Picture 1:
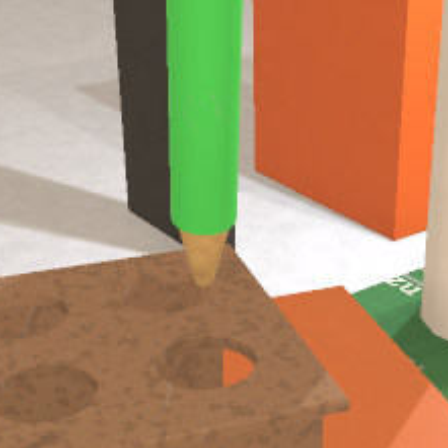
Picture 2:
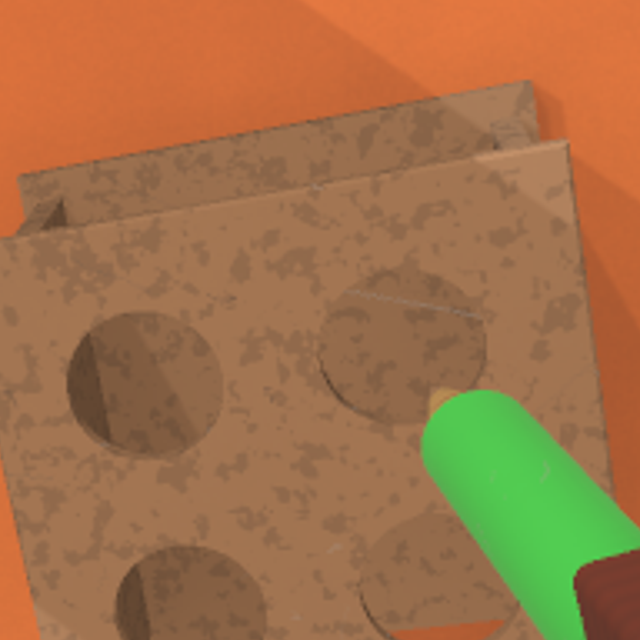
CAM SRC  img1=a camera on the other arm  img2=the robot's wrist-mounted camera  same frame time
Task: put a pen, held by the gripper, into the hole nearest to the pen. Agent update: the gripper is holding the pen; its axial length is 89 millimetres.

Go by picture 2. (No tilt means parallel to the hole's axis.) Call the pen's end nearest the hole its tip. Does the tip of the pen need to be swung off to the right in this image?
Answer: Yes.

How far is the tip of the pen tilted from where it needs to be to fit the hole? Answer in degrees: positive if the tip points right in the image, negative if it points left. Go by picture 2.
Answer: -11°

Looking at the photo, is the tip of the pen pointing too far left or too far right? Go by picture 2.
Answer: It's pointing too far left.

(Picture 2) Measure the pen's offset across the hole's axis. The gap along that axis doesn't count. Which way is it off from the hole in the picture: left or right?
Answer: Right

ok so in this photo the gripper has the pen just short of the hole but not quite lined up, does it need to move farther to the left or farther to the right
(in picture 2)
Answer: farther to the left

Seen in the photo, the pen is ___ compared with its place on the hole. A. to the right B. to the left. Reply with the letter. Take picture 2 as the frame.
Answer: A

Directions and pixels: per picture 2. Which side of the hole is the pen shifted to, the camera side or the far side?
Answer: The far side, 1 mm.

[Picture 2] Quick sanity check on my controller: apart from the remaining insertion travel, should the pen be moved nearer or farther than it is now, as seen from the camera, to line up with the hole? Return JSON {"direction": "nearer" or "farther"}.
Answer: {"direction": "nearer"}

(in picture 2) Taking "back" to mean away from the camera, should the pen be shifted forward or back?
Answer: forward
